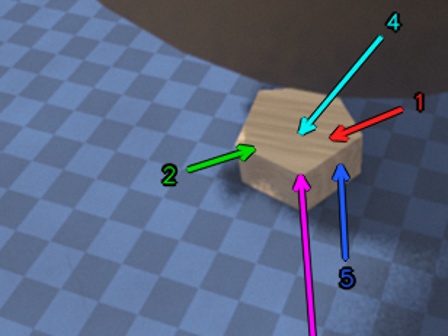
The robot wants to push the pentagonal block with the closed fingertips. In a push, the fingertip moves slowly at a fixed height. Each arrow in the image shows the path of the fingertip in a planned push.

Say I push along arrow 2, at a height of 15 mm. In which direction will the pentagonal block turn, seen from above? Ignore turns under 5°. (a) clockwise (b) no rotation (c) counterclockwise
b
